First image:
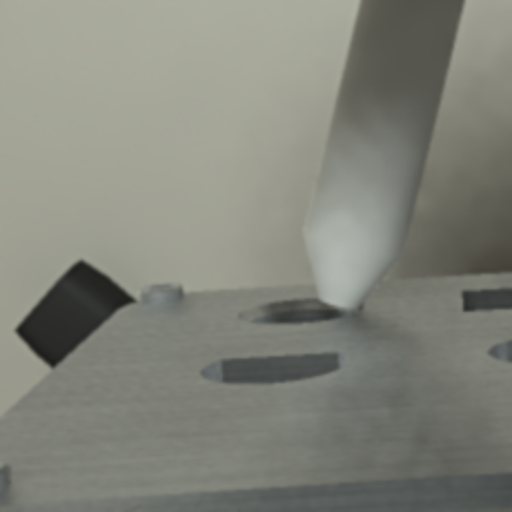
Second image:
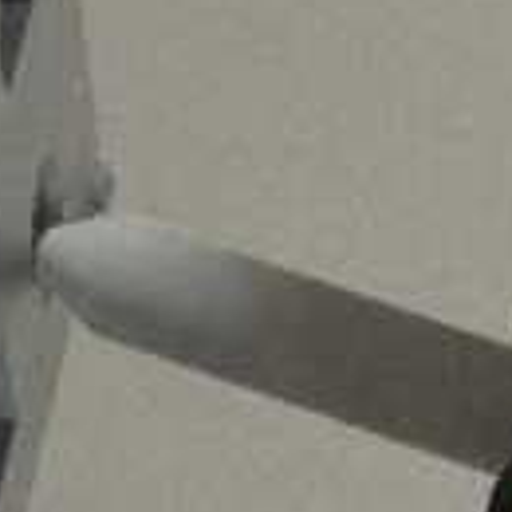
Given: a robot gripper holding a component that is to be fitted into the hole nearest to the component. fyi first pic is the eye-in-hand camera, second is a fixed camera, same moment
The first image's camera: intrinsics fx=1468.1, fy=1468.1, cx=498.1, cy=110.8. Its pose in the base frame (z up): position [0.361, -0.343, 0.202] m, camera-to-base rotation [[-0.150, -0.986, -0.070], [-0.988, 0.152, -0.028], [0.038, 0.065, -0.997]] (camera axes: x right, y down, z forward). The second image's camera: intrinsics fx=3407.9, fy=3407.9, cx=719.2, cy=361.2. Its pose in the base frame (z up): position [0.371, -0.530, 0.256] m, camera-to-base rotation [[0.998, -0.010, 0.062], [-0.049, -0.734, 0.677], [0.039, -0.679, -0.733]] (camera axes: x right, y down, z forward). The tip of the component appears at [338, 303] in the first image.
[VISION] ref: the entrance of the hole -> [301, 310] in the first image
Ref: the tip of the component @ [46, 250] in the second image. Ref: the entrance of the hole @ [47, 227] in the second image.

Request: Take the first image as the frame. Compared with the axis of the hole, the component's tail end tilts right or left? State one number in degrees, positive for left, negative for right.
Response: -17

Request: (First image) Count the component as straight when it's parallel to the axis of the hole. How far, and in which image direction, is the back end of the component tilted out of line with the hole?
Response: 17° to the right

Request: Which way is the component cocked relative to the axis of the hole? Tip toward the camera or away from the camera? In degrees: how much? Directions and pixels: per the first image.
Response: toward, 3°

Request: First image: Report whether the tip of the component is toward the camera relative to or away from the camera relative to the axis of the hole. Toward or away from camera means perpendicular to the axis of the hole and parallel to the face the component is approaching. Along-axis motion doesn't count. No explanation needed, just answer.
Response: toward

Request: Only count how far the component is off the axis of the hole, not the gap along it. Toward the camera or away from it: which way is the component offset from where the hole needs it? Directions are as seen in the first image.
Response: Toward
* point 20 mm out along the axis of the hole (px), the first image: [289, 119]
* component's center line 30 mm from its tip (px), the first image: [407, 21]
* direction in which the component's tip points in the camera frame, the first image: [-0.23, 0.97, -0.02]
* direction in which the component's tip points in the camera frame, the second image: [-0.94, -0.32, 0.14]
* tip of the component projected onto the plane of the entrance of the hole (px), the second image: [37, 250]
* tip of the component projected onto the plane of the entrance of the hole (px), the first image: [339, 311]

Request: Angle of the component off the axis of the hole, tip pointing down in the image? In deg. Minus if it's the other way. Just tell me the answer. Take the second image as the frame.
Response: -15

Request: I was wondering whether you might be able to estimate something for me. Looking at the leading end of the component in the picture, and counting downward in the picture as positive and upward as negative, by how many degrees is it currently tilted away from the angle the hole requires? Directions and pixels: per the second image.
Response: -15°

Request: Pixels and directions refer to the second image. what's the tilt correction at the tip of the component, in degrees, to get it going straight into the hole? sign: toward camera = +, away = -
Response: +9°

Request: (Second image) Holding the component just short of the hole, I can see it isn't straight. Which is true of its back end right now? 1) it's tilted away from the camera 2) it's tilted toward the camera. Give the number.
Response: 2
